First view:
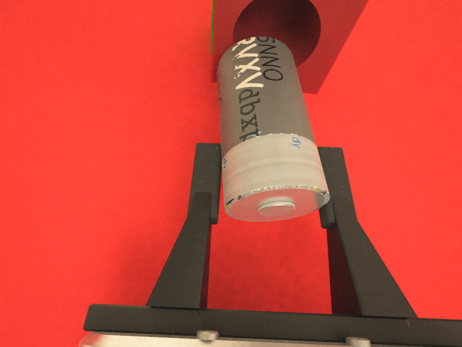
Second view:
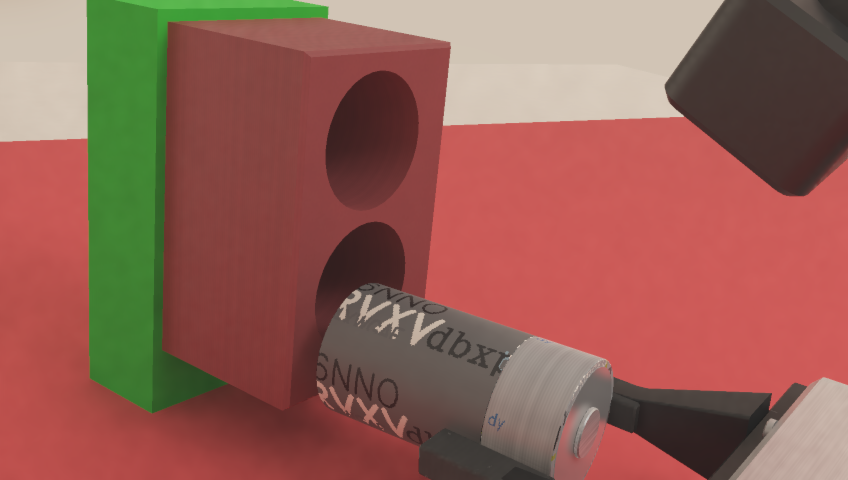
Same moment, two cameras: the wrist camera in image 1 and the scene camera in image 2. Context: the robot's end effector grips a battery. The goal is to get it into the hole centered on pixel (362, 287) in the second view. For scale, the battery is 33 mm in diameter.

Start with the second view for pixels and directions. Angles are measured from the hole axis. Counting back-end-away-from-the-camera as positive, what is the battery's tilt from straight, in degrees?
6 degrees
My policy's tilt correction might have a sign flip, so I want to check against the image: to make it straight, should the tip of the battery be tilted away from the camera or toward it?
The tip should be tilted away from the camera.
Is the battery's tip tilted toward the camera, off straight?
Yes.
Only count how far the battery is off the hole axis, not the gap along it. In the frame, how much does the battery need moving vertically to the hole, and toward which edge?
14 mm, toward the top edge
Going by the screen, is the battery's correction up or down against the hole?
The correction is up on the screen.
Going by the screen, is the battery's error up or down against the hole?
The error is down on the screen.
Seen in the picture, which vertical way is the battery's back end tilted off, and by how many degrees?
Up, 2°
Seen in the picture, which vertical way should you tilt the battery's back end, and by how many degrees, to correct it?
Down, 2°
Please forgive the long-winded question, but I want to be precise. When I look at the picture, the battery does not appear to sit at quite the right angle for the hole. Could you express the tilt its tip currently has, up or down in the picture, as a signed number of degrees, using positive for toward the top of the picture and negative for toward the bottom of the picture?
-2°
